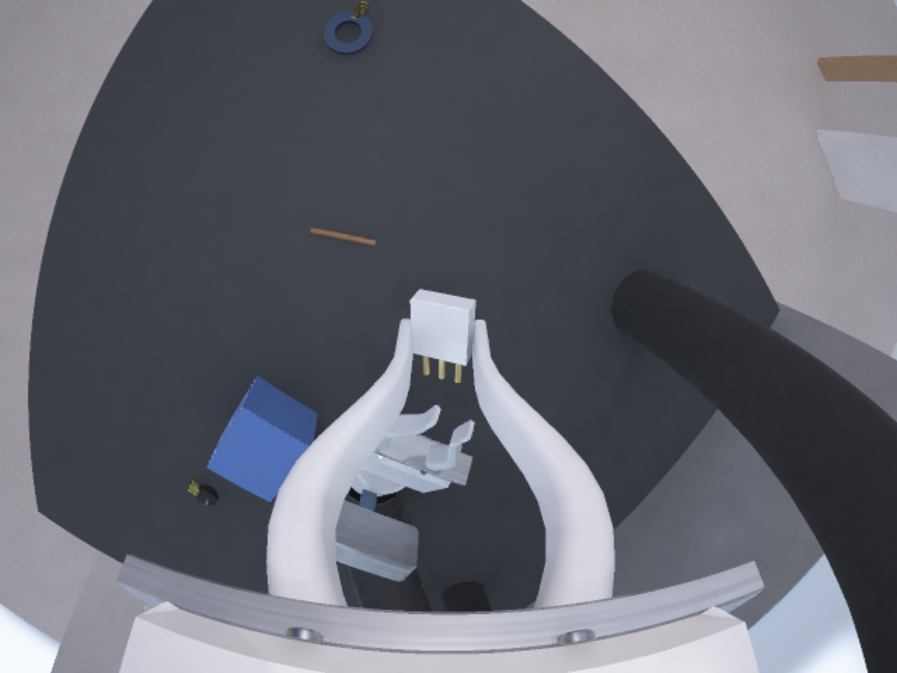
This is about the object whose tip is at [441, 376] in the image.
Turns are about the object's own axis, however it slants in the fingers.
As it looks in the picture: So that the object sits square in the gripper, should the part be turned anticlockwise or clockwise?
Anticlockwise
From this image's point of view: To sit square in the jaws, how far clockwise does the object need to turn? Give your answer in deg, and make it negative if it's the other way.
-19.9
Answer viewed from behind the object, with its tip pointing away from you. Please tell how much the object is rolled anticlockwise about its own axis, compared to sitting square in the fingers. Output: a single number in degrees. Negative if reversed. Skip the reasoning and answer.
-19.9
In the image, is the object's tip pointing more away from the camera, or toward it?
Away
